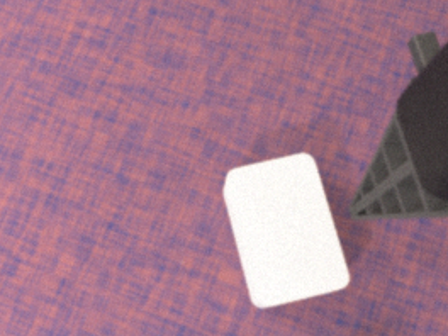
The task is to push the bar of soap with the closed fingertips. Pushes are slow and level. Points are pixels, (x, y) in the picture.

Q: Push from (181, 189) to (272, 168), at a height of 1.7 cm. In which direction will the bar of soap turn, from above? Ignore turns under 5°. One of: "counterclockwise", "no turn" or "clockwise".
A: clockwise
